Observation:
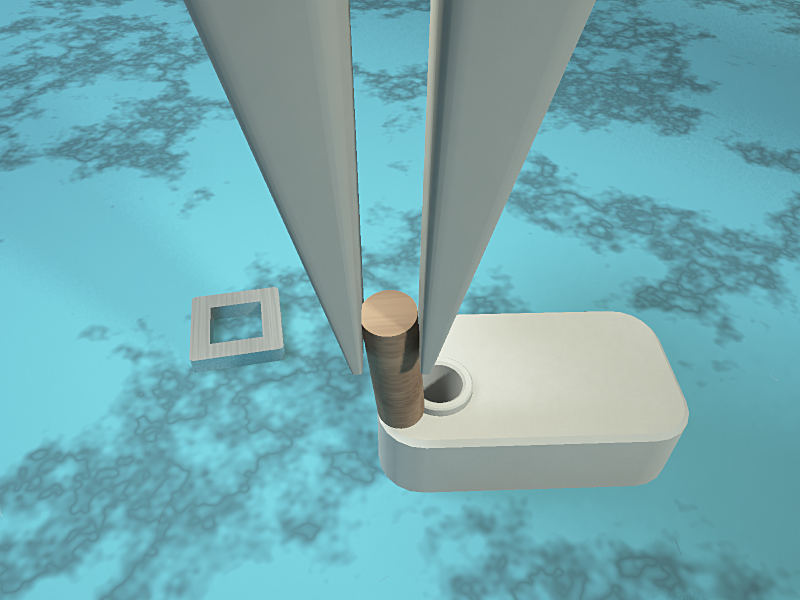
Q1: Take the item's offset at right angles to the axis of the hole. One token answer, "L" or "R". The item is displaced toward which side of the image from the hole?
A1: L

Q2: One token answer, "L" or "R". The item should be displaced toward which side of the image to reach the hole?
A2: R

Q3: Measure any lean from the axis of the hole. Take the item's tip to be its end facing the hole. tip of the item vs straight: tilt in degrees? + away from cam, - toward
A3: +7.7°

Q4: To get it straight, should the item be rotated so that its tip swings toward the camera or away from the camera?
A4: Toward the camera

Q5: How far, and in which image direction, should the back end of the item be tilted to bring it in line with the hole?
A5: 3.7° to the right

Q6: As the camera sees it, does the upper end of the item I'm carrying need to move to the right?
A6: Yes

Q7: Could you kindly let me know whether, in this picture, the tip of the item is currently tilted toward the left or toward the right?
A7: The tip is tilted toward the right.

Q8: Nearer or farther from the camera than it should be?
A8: nearer

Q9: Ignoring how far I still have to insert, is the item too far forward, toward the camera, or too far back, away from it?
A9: It's too far forward.
